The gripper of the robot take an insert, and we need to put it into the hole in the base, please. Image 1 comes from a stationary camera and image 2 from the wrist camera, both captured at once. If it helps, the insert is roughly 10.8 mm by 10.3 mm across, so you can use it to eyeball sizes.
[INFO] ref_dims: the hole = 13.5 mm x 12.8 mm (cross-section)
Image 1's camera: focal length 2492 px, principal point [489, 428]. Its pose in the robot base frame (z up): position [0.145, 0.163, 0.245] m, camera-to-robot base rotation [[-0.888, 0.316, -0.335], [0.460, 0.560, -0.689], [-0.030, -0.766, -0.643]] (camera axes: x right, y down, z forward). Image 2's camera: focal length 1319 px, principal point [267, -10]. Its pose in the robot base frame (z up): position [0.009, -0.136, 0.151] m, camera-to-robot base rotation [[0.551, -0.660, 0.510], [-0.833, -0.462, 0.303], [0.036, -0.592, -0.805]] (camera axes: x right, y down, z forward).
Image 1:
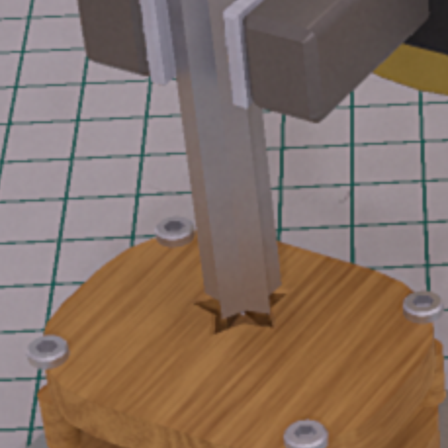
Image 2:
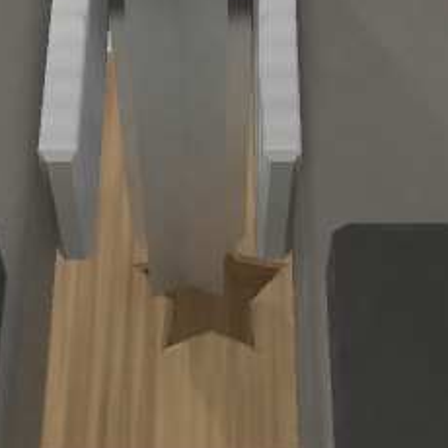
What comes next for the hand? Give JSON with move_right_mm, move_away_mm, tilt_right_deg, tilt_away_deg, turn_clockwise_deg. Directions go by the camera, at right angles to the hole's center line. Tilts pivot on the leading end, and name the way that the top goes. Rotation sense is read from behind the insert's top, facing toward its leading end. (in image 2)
{"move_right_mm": 2.2, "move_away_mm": -2.1, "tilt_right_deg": 0, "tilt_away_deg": -1, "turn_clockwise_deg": 0}
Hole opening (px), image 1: [241, 304]
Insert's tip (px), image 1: [244, 298]
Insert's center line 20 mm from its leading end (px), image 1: [230, 181]
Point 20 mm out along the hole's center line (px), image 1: [227, 188]
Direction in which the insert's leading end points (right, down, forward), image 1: [0.03, 0.76, 0.65]
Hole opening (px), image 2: [211, 288]
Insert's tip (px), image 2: [188, 254]
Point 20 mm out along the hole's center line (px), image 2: [211, 190]
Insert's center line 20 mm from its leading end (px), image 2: [184, 147]
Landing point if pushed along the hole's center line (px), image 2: [188, 268]
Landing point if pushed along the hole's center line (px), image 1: [246, 316]
